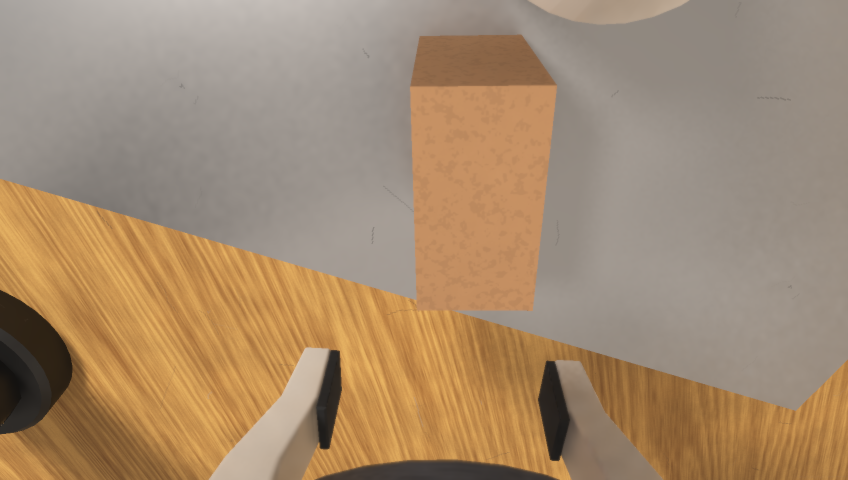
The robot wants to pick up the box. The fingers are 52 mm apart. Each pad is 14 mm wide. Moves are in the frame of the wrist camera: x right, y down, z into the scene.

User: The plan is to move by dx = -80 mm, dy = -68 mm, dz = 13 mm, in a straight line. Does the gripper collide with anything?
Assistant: No.
